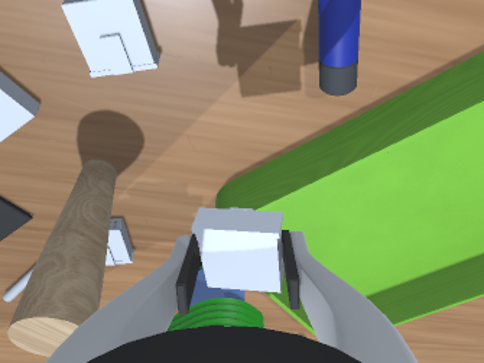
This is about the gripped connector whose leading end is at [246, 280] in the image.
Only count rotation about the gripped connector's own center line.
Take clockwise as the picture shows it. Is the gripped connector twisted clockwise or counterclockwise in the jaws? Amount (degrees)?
Clockwise, 11 degrees
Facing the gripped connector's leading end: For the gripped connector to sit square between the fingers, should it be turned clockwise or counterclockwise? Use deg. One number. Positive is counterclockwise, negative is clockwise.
-11
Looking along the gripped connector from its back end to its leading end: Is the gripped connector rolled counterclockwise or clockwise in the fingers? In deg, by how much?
Clockwise, 11 degrees
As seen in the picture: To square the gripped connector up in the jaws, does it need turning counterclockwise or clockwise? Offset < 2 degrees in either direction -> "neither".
Counterclockwise
